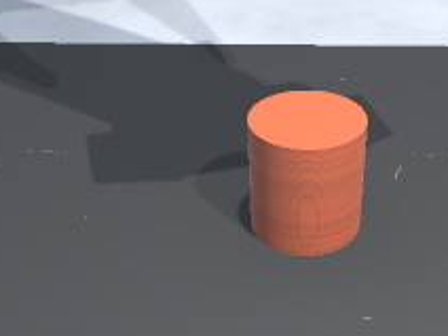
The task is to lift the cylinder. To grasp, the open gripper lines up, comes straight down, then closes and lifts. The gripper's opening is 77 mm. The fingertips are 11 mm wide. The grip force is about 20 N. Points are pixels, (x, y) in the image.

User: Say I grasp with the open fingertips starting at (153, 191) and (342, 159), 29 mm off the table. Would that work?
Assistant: No.
